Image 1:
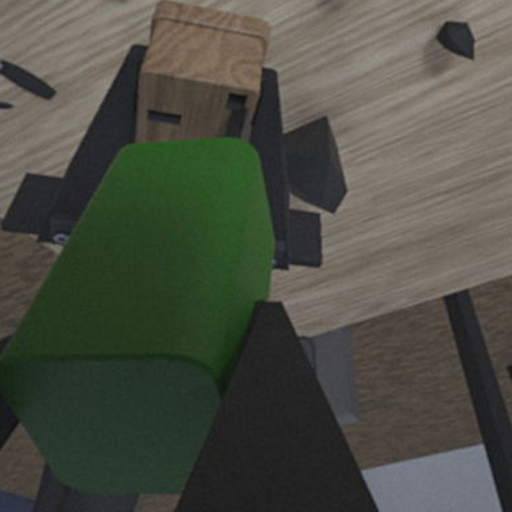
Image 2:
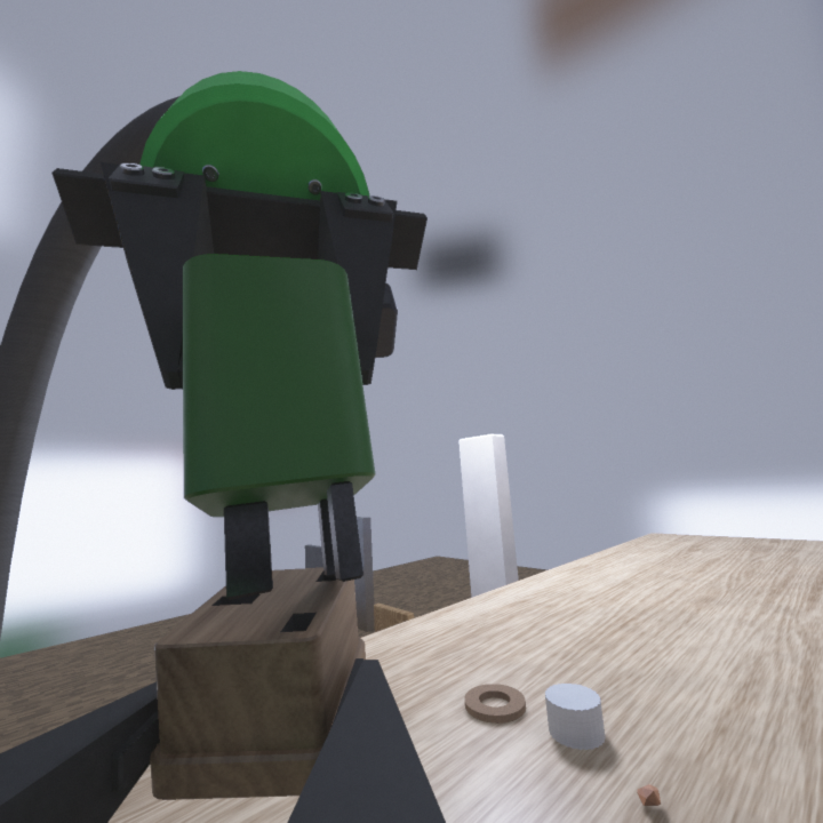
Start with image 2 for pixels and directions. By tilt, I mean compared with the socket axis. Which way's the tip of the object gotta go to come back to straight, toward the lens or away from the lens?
Away

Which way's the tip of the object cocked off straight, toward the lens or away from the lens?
Toward

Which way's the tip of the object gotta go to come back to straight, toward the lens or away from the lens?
Away

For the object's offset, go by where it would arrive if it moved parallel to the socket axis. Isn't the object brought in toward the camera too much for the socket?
Yes

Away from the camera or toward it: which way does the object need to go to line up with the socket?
away

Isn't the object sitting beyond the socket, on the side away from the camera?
No

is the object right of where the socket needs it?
yes

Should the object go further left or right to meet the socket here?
left

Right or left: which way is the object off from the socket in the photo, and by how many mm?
Right, 4.1 mm
